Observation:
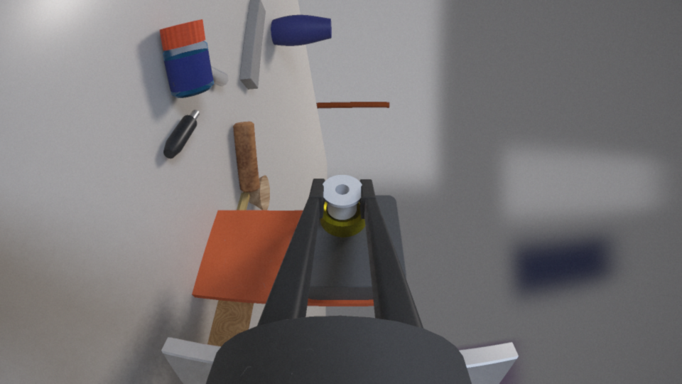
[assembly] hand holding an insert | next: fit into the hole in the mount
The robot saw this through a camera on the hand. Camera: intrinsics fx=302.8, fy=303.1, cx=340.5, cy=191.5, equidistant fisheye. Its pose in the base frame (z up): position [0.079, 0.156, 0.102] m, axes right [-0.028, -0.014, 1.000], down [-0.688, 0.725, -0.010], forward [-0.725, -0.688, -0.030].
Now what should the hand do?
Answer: Move the insert 1.5 mm further from the camera. Then push it straight in.
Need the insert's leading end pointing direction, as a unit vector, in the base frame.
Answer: [-1.00, -0.01, -0.03]
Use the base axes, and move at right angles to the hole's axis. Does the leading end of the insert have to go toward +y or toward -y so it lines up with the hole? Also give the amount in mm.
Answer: -y, 1.5 mm
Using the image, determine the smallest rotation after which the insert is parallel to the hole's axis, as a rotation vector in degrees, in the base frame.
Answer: [0, 2, -1]
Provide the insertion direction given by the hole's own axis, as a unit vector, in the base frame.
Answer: [-1.00, 0.00, 0.00]
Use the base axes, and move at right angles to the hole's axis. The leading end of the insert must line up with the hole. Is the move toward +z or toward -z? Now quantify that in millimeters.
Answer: +z, 0.7 mm
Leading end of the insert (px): (342, 208)
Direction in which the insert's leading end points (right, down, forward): [-0.01, 0.68, 0.73]
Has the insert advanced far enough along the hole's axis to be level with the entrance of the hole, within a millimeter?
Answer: Yes
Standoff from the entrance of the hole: 0.5 mm
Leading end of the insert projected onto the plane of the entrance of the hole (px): (342, 208)
